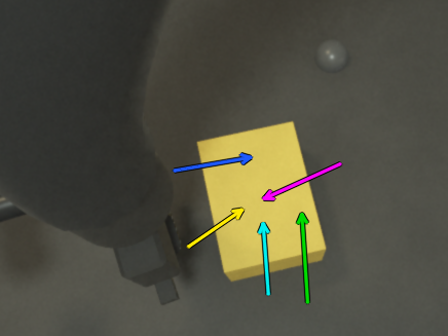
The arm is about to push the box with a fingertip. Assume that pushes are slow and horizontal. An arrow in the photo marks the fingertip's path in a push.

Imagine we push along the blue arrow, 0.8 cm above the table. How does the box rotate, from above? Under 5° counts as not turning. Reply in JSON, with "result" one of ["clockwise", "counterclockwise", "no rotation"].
{"result": "clockwise"}

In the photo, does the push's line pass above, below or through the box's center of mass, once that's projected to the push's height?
Above it

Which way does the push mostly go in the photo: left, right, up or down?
right
